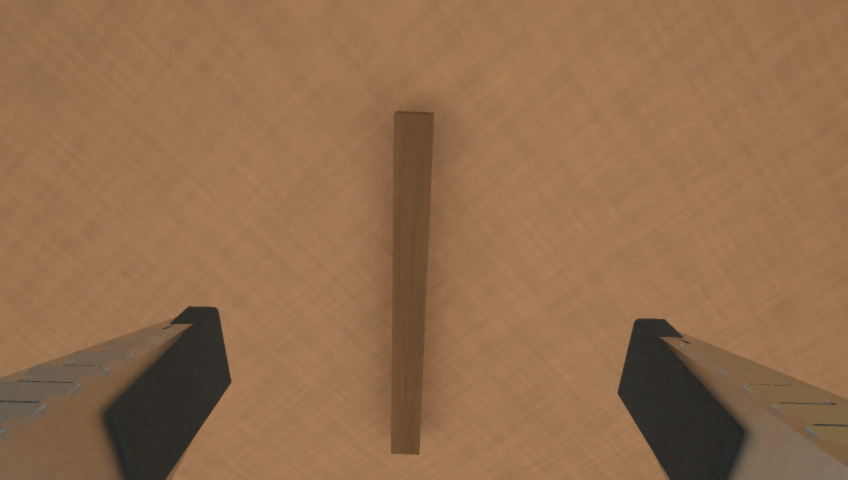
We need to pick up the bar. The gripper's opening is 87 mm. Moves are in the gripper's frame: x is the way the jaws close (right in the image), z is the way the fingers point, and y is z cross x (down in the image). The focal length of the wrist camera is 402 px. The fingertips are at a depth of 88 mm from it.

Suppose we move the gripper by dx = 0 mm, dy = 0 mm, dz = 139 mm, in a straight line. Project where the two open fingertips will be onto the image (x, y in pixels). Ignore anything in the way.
(348, 192) and (509, 196)

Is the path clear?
No.

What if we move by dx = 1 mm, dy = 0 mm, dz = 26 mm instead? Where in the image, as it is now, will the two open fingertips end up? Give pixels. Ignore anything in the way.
(275, 290) and (587, 298)

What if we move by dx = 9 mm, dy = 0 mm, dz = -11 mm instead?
(245, 381) and (696, 393)
